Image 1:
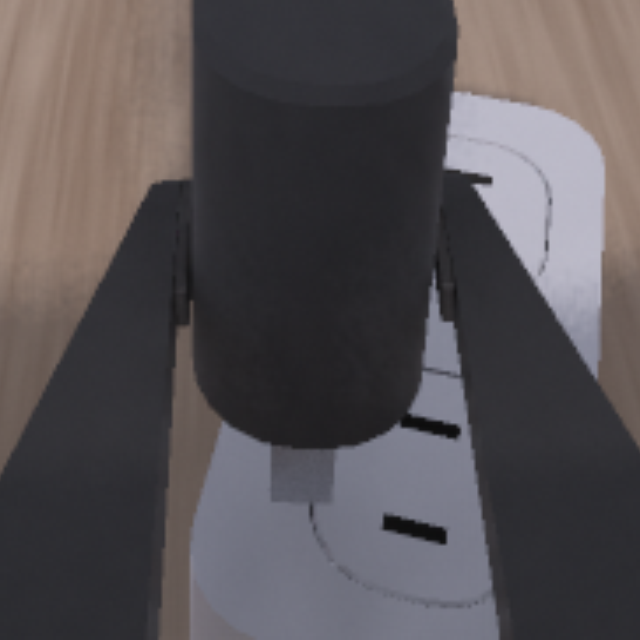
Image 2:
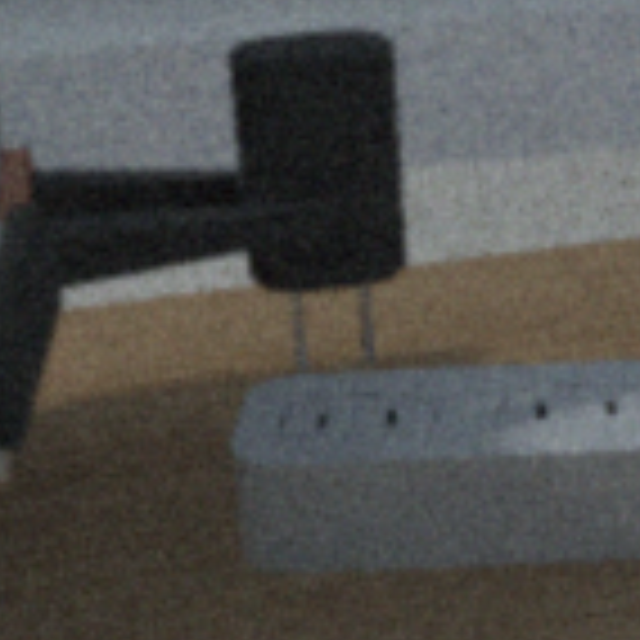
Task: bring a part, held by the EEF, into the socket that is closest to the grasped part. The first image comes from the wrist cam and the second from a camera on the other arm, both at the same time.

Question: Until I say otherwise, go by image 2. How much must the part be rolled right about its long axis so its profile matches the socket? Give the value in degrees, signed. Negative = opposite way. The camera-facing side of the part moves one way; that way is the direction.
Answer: -13
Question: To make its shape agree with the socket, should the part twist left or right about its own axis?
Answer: Left
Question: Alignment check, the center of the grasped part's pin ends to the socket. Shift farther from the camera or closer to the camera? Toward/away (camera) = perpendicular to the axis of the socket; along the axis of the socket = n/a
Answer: Closer
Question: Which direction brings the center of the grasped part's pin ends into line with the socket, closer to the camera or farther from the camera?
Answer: Closer
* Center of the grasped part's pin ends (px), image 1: [299, 443]
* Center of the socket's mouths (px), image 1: [422, 475]
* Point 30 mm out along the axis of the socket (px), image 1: [445, 278]
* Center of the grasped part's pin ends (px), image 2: [335, 361]
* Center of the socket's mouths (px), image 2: [357, 419]
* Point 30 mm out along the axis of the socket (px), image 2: [345, 263]
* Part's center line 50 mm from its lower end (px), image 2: [315, 101]
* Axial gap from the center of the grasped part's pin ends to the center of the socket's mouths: 6 mm
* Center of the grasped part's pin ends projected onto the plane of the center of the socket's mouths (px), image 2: [337, 392]
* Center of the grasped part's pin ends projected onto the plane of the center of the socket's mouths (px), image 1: [297, 482]
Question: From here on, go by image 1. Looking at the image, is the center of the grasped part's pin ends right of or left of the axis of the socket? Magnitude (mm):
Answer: Left, 13 mm
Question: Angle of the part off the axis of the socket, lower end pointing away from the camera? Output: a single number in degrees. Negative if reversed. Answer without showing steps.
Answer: 0
